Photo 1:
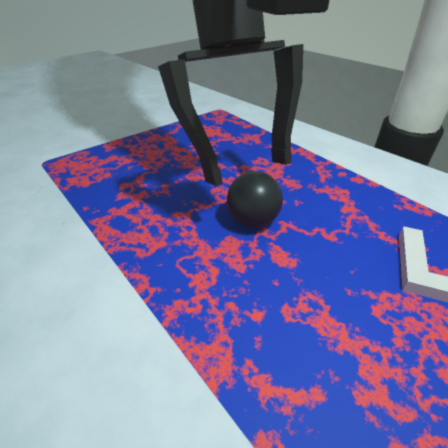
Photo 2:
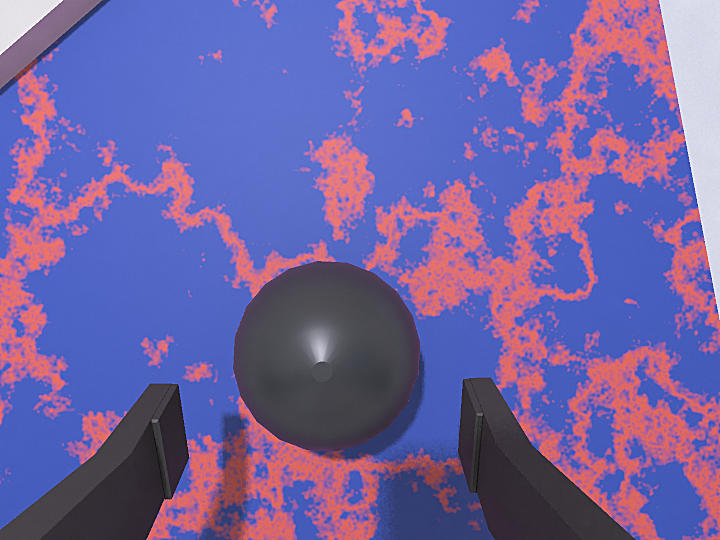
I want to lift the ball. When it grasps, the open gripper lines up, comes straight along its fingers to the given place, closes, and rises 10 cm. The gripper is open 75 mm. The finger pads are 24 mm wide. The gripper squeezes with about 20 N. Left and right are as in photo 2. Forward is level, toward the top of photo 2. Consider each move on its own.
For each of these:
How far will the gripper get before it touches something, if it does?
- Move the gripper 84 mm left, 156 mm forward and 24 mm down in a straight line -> About 31 mm
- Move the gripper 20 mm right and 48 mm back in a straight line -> All the way
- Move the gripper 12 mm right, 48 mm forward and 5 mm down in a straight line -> All the way
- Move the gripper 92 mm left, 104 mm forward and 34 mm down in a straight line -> About 22 mm
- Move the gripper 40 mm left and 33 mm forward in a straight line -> About 26 mm
